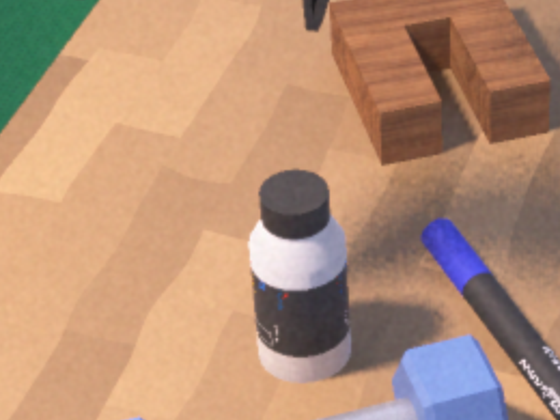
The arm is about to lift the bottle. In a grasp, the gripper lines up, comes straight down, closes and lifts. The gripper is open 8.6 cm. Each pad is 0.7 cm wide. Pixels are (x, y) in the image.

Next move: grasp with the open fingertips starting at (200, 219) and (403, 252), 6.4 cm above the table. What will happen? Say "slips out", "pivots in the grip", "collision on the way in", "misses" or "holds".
holds
